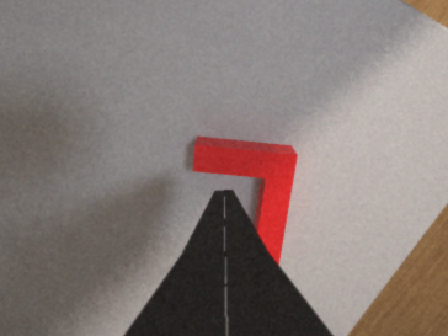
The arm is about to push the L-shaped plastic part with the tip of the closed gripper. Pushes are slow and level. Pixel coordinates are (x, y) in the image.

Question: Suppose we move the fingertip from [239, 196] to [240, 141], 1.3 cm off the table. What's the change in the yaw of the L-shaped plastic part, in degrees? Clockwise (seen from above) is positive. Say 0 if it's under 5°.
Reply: 12
